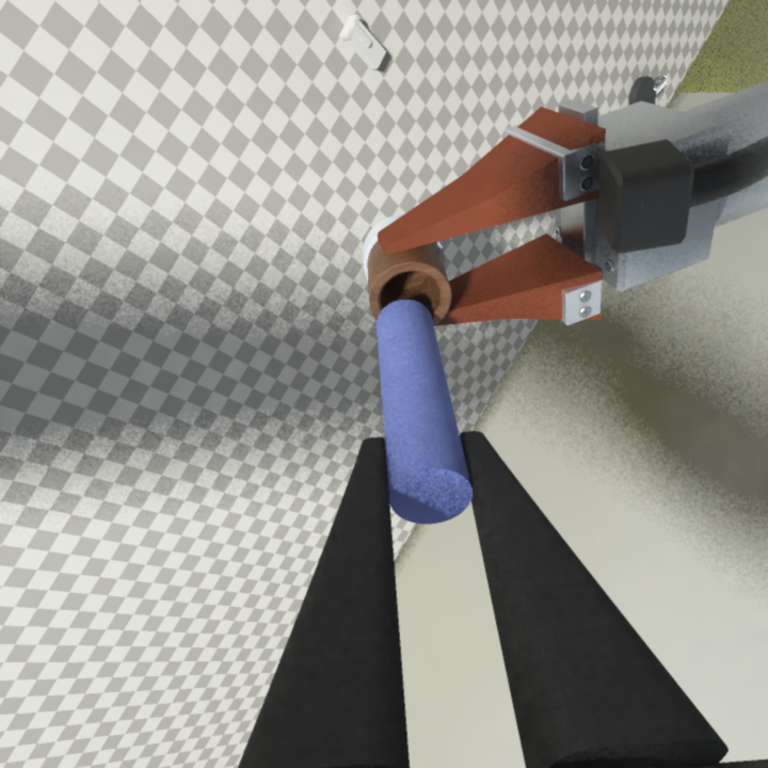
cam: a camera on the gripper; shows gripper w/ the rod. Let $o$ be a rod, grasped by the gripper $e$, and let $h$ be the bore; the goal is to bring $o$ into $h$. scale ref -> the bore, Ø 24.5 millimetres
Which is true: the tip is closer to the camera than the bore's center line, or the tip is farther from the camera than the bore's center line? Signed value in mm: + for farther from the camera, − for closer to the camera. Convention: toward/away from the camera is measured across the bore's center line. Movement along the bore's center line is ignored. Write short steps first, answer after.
Tip at (404, 324), bore at (410, 300)
Gap along the axis ≈ 0.6 mm
Pushed straight in, it lands at (404, 323)
Its miss has a component of 21.9 px farther from the camera
Scale that way ≈ 2.08 px/mm
Offset = 21.9 / 2.08 = 10.5 mm
=> 10.5
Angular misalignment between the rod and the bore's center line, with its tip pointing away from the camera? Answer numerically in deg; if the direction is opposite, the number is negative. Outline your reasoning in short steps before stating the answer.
Tip at (404, 324)
50 mm back along its center line: (416, 400)
If it were straight, that would be at (416, 405)
The difference has a component of 4.2 px closer to the camera
At about 2.17 px/mm, that's 4.2 / 2.17 = 1.9 mm
Its tail end leans asin(1.9 / 50) = 2° that way, so its tip points farther from the camera
=> 2
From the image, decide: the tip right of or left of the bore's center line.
left
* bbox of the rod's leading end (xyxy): [376, 299, 432, 347]
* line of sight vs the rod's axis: 32 deg
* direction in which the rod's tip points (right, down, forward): [-0.05, -0.61, 0.79]
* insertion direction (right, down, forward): [-0.05, -0.64, 0.77]
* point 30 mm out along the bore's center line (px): (418, 343)
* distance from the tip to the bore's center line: 11.3 mm
